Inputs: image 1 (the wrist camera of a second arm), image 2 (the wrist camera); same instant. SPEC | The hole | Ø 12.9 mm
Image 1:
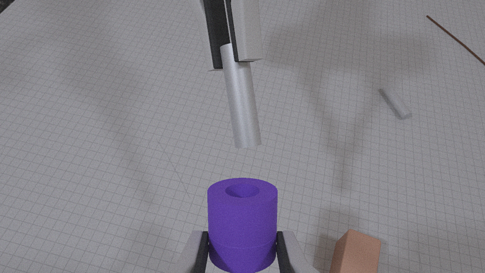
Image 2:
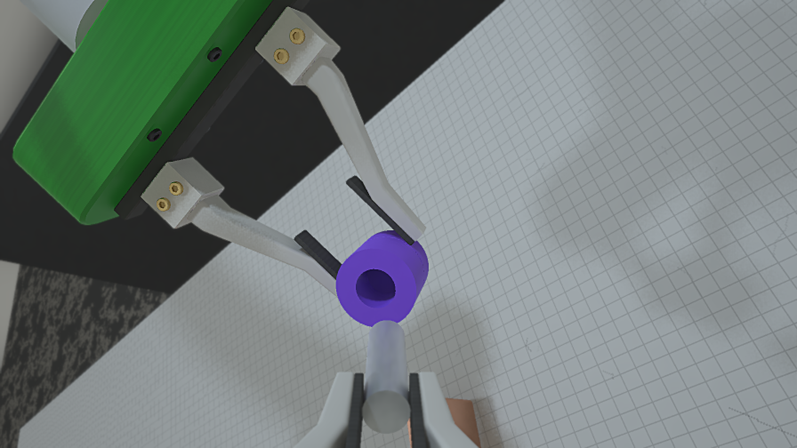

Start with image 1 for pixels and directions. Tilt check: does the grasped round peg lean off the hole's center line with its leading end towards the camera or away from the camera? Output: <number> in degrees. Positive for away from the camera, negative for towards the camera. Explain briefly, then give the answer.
If it were straight, the grasped round peg would be seen about 75° from end-on
It's seen about 84° from end-on
Its rear end leans 84 - 75 = 9° away from the camera, so its leading end points towards the camera
So: -9

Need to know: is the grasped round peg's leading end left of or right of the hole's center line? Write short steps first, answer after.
Leading end at x=248, y=145, hole at x=242, y=190
Gap along the axis ≈ 13.9 mm
Pushed straight in, it lands at x=248, y=179
Its miss has a component of 5.8 px right
Scale that way ≈ 2.59 px/mm
Offset = 5.8 / 2.59 = 2.2 mm
So: right

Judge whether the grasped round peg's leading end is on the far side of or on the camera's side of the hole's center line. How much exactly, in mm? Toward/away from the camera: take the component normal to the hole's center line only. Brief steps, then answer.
Image 1: leading end at x=248, y=145, hole at x=242, y=190
Image 2: leading end at x=386, y=337, hole at x=375, y=288
Let g be the gap along the axis, d the offset away from image 1's camera, and s the offset to the right in image 1
s ≈ 2.3 mm
In image 1 it looks 17.3 mm out along the axis: 0.92 g + 0.39 d = 17.3
In image 2 it looks 11.0 mm across the axis (right is positive): 0.99 d - 0.16 s = 11.0
Solving: g = 13.9 mm, d = 11.5 mm
So: 11.5 mm to the far side

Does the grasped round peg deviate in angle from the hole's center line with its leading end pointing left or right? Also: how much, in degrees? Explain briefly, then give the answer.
Leading end at x=248, y=145
30 mm back along its center line: x=237, y=69
If it were straight, that would be at x=248, y=67
The difference has a component of 11.8 px left
At about 2.64 px/mm, that's 11.8 / 2.64 = 4.5 mm
Its rear end leans asin(4.5 / 30) = 9° that way, so its leading end points right
So: 9 degrees right
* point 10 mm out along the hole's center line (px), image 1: x=242, y=164
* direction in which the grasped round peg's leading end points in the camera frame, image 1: [0.15, 0.99, 0.08]
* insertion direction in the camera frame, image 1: [0.00, 0.97, 0.24]
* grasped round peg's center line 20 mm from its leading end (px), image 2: x=386, y=370
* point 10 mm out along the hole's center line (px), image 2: x=367, y=299
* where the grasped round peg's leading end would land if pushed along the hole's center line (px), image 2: x=396, y=319
